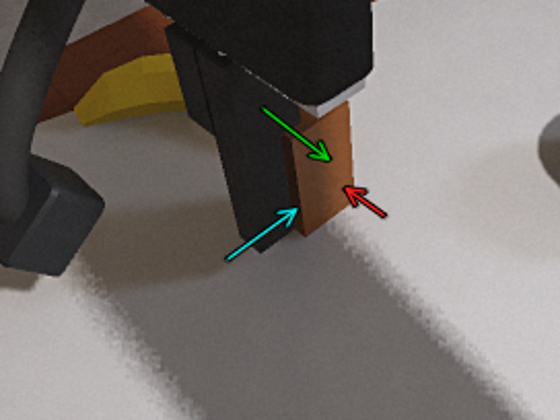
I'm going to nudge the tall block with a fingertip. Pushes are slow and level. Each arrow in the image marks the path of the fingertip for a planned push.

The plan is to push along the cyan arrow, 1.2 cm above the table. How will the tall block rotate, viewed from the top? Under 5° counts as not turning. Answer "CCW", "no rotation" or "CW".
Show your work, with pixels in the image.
The push goes from (228, 258) to (295, 209).
In the image, it goes mostly right.
The center of mass is at (314, 164). Projected to the push's height, it's at (317, 194).
The push's line passes through the center of mass.
Pushing right, through the center of mass, slides it with almost no turn.
Answer: no rotation
